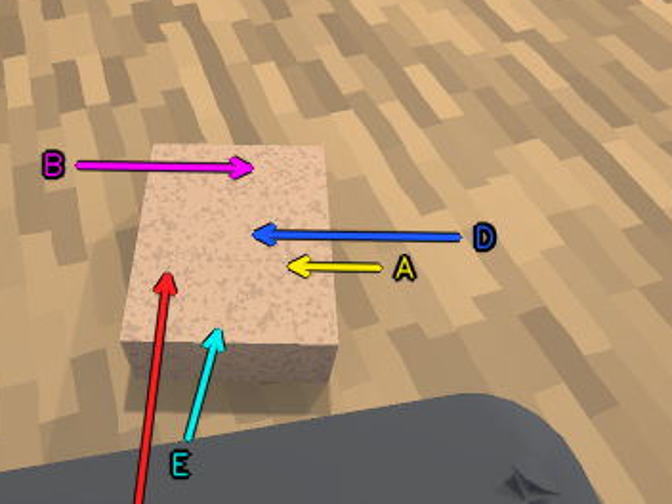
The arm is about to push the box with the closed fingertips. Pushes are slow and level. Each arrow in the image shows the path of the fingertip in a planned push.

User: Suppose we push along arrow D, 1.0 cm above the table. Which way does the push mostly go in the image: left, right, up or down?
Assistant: left

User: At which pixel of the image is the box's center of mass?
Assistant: [235, 255]

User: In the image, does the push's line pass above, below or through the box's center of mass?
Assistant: Above it

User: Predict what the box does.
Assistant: It slides, and turns counterclockwise by about 20° (seen from above).
